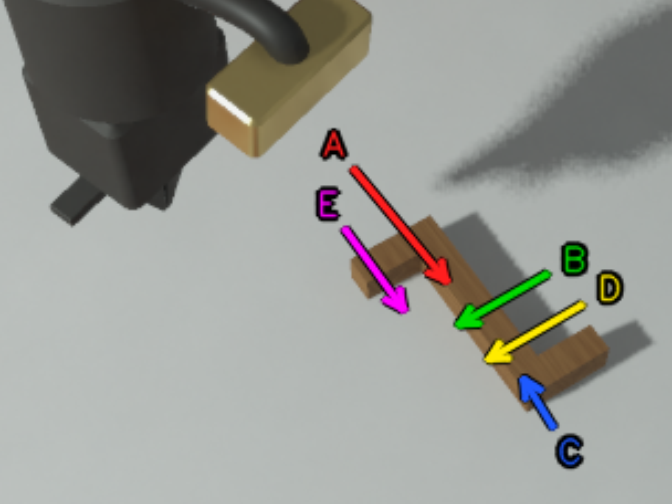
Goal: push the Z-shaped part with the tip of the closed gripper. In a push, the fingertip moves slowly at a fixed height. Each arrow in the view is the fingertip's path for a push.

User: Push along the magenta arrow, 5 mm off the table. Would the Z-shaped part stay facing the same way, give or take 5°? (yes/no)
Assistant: no
